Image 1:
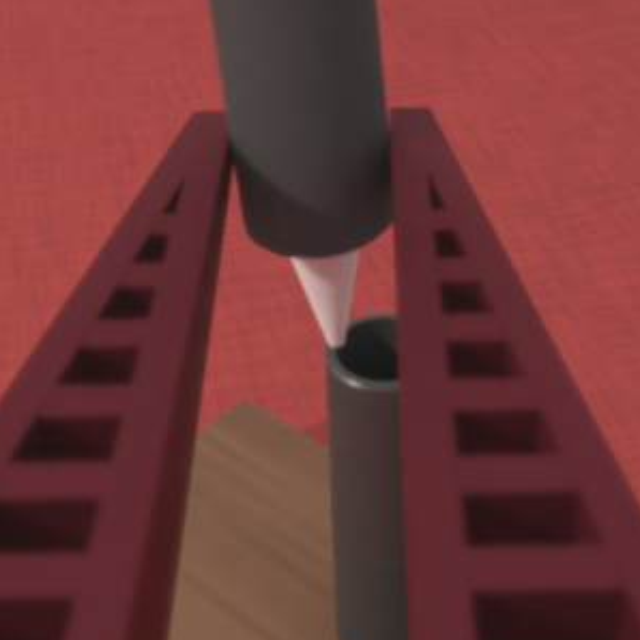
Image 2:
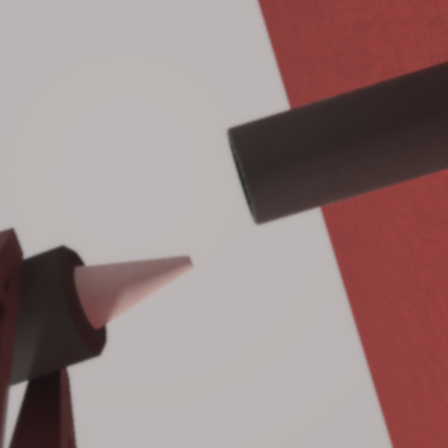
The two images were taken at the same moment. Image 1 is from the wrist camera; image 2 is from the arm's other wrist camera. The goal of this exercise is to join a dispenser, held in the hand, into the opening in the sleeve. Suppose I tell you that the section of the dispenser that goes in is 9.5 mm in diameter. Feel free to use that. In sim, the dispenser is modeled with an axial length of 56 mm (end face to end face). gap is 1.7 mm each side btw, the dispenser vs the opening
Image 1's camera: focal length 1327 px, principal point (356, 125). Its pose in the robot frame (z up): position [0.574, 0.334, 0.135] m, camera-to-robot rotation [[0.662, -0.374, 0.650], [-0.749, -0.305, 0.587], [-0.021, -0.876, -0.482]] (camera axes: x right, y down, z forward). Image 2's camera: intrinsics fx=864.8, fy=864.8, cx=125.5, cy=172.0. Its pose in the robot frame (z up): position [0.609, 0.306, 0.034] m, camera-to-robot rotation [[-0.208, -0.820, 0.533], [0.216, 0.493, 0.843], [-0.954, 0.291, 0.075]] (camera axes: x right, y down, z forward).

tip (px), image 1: (336, 342)
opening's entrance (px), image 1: (385, 348)
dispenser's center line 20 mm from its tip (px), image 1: (317, 191)
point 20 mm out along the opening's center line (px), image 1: (383, 217)
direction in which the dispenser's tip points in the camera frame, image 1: [0.10, 0.89, 0.44]
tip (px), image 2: (190, 261)
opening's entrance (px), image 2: (240, 177)
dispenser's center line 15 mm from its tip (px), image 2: (94, 295)
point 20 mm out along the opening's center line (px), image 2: (116, 214)
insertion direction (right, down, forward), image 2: [0.95, -0.29, -0.07]
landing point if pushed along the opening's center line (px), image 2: (263, 239)
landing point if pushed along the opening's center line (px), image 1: (338, 414)
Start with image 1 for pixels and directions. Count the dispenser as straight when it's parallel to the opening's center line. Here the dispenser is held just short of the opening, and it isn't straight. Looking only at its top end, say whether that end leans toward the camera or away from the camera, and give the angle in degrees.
Away from the camera, 3°
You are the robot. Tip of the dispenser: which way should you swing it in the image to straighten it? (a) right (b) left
b
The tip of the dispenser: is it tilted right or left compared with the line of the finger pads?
right
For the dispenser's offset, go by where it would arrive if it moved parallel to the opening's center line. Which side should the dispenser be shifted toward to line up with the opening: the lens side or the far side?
the far side
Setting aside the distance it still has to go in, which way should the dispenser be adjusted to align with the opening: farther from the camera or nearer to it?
Farther
